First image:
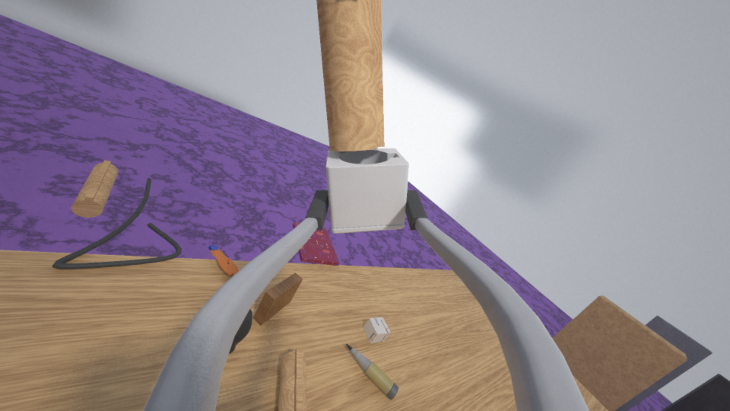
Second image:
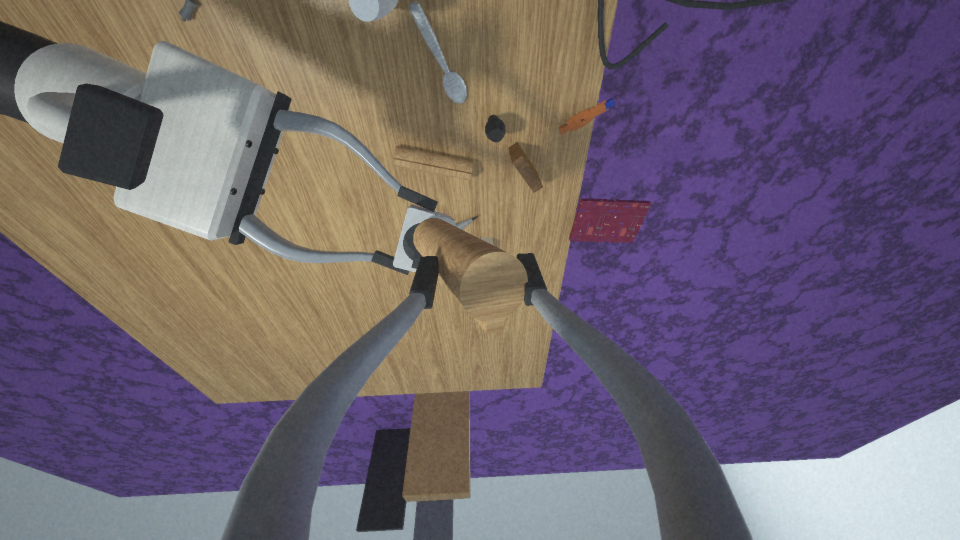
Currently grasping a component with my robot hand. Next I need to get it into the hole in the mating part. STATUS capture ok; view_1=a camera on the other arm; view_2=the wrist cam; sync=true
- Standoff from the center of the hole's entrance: 3 mm
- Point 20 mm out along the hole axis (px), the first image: (364, 121)
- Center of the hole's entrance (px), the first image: (365, 156)
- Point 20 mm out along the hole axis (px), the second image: (424, 248)
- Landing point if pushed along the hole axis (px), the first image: (354, 154)
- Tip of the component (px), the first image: (353, 148)
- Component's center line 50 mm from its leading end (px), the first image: (348, 56)
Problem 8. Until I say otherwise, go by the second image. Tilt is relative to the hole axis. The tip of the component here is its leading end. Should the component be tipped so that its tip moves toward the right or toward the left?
Its tip should move toward the right.
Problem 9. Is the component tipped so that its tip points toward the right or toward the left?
Its tip points toward the left.
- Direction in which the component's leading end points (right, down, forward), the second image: [-0.35, -0.24, 0.91]
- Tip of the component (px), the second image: (433, 238)
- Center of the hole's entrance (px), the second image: (424, 243)
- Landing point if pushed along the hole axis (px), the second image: (433, 237)
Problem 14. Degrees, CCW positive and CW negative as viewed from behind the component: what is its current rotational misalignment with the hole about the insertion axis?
19°
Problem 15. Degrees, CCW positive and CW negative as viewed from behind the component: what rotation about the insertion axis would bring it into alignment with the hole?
-19°
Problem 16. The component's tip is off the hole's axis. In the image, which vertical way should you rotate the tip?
Down
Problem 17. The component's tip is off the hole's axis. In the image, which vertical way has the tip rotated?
Up
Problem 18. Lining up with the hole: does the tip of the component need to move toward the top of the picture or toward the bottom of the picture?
Down
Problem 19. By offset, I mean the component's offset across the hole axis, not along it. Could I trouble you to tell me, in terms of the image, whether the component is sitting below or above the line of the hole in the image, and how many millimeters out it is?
Above, 4 mm
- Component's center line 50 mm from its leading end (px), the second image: (451, 252)
